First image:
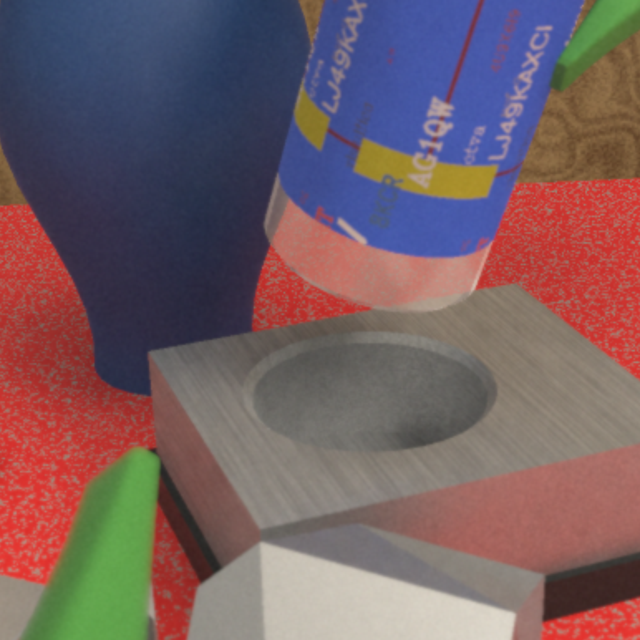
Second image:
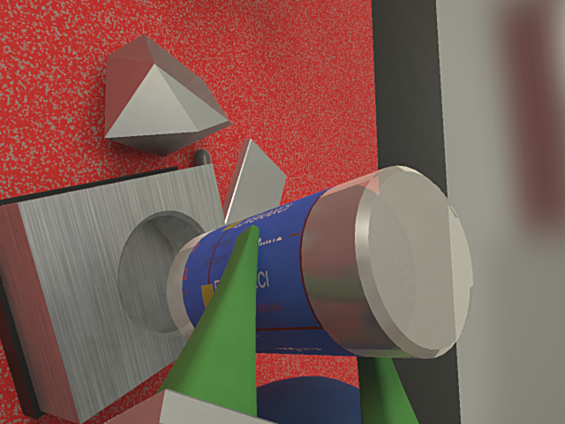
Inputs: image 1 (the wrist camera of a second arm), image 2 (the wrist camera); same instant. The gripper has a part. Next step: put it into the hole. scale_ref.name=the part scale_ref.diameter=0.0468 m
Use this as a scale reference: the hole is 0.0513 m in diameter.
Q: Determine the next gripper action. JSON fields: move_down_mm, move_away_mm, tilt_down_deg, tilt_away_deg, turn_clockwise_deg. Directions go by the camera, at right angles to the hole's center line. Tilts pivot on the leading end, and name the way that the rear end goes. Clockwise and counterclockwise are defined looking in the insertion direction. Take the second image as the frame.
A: {"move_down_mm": -6.9, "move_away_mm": 0.3, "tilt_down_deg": 6, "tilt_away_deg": 16, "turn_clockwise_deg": 0}
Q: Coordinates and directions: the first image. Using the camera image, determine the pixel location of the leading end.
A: (369, 255)
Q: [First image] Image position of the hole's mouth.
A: (369, 386)
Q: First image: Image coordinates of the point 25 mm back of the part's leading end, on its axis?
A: (403, 150)
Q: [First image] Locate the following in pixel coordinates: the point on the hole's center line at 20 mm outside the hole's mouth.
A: (368, 303)
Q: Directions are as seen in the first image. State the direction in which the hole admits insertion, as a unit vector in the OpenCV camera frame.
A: [0.04, 0.87, 0.49]
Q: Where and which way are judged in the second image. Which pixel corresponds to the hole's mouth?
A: (172, 273)
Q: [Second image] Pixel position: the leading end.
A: (218, 290)
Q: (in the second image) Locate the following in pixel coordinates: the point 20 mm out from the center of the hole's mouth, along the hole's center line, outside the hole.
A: (205, 273)
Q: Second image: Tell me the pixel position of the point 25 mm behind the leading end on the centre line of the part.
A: (255, 284)
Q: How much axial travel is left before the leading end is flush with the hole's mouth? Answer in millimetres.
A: 28.0 mm
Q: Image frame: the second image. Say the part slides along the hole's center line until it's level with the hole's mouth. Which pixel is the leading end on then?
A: (171, 289)
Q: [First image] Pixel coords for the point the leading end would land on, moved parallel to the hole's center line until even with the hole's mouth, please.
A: (369, 372)
